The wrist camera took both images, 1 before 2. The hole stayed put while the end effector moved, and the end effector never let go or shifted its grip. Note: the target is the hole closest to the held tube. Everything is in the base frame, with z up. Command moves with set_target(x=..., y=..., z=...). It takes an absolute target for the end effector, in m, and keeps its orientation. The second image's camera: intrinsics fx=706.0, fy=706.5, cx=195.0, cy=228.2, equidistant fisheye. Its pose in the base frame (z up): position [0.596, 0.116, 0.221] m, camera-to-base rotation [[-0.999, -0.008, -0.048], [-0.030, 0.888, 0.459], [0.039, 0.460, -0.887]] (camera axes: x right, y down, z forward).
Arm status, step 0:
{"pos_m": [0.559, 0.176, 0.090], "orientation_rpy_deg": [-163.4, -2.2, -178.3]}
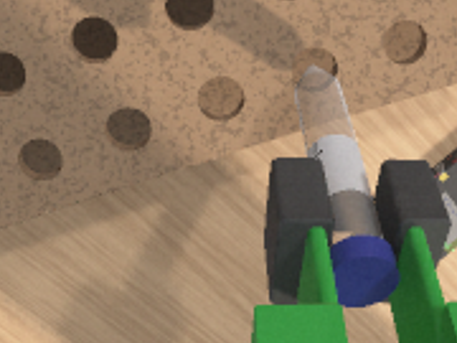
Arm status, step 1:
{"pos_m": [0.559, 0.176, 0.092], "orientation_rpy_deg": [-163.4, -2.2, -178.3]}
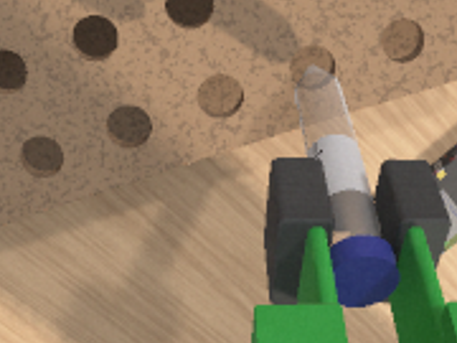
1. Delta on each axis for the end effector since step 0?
[0.000, 0.000, 0.002]
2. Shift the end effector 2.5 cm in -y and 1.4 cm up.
set_target(x=0.559, y=0.151, z=0.106)
